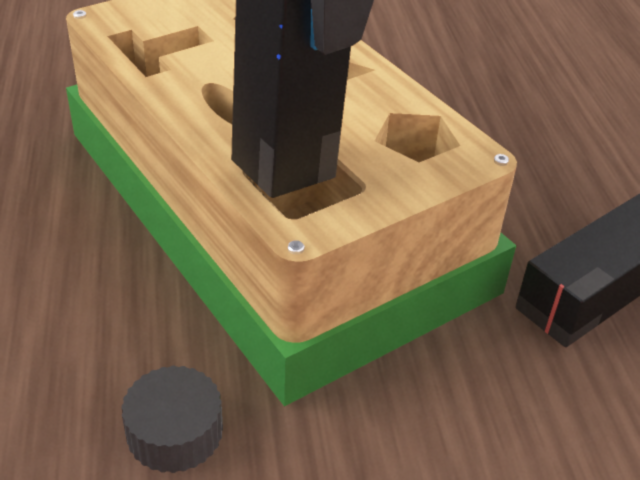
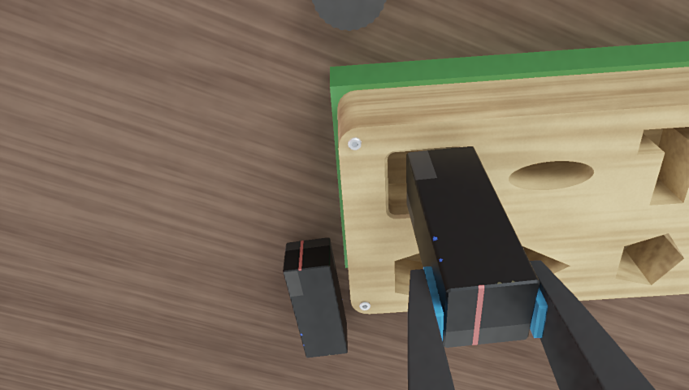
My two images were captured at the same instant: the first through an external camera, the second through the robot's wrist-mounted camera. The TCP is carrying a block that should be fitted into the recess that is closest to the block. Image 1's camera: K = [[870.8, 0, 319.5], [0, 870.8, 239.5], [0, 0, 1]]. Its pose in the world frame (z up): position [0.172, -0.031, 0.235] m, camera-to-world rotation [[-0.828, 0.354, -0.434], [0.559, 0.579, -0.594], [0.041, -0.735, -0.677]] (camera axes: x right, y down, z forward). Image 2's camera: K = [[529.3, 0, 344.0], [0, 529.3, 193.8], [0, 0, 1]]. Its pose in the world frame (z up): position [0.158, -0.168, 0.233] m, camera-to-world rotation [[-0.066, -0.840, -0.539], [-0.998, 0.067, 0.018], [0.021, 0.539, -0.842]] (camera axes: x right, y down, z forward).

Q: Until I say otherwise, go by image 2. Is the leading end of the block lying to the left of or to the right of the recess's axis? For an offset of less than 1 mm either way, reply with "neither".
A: Right

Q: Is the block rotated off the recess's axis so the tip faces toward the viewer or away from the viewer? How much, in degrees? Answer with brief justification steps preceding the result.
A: If it were straight, the block would be seen about 33° from end-on
It's seen about 38° from end-on
Its rear end leans 38 - 33 = 5° away from the viewer, so its tip points toward the viewer
Answer: Toward, 5°

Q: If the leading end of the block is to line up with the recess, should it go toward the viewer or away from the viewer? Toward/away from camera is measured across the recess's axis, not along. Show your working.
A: Image 2: tip at (439, 176), recess at (425, 184)
Image 1: tip at (283, 169), recess at (303, 178)
Let g be the gap along the axis, d the offset away from image 2's camera, and s the offset to the right in image 2
s ≈ 5.2 mm
In image 2 it looks -1.4 mm out along the axis: 0.54 g + 0.84 d - 0.02 s = -1.4
In image 1 it looks 2.6 mm out along the axis: 0.78 g + 0.48 d + 0.4 s = 2.6
Solving: g = 2.7 mm, d = -3.3 mm
Answer: Away

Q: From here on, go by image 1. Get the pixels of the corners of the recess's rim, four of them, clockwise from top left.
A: (242, 169), (316, 142), (366, 188), (290, 219)

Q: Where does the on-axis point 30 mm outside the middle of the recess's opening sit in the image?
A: (307, 90)

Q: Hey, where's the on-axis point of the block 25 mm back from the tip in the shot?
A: (288, 92)

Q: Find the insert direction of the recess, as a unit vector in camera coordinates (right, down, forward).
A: [-0.04, 0.73, 0.68]

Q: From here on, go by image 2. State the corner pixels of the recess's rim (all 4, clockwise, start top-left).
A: (387, 154), (464, 148), (460, 212), (388, 217)

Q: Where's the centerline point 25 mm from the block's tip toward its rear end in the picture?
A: (456, 223)

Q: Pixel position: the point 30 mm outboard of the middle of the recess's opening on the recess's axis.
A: (440, 236)

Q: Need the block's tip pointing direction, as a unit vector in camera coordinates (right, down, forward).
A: [-0.06, -0.60, 0.80]

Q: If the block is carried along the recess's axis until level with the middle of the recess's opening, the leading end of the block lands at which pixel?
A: (437, 172)

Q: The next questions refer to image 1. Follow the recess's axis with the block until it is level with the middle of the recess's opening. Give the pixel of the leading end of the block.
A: (283, 176)
